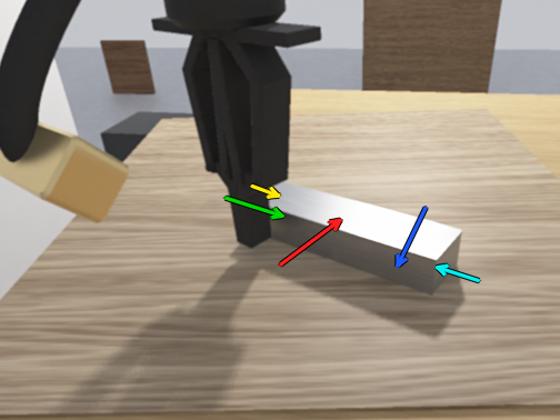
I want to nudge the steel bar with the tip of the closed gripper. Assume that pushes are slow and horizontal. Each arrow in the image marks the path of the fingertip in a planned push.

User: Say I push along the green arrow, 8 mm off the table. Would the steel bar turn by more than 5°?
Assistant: No
